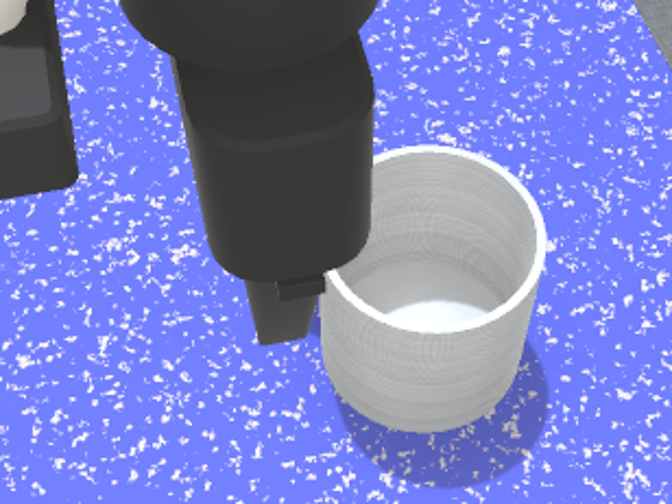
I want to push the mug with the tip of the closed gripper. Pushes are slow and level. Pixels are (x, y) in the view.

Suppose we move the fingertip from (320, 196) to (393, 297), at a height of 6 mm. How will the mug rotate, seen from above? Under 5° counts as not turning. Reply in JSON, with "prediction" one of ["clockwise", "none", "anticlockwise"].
{"prediction": "none"}
